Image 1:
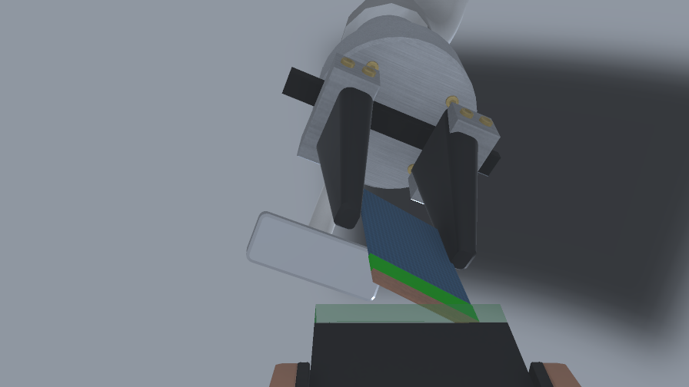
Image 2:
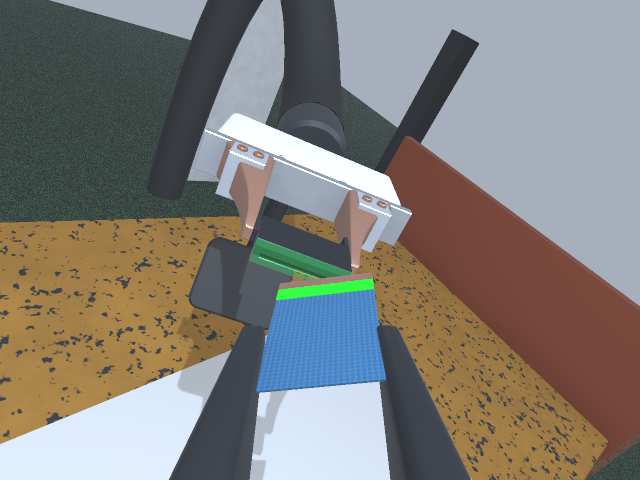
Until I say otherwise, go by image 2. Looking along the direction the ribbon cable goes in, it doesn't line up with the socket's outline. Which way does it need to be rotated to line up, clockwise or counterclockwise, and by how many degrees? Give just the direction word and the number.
clockwise 32
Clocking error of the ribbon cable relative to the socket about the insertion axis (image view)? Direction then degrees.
CCW 32 deg
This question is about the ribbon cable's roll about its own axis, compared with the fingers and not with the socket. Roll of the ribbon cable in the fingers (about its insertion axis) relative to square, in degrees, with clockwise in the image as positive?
-9°
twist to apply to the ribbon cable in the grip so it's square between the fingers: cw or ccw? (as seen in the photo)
cw
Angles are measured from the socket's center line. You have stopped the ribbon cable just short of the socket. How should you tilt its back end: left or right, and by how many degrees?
Right, 3°
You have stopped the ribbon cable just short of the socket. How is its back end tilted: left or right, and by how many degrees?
Left, 3°
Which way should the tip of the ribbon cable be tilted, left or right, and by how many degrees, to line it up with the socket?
Left, 3 degrees
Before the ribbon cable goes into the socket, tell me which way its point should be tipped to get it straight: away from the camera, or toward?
Toward
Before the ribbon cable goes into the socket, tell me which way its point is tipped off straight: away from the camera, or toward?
Away
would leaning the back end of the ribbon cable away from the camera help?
yes
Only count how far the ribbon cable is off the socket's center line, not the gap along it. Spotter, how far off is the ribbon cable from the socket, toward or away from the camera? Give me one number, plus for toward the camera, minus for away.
+2.8 mm
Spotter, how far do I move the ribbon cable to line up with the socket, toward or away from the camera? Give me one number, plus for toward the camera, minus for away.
-2.8 mm
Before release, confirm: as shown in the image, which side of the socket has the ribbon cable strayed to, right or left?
Right
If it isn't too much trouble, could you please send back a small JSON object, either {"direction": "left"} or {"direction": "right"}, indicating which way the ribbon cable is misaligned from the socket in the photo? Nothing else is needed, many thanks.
{"direction": "right"}
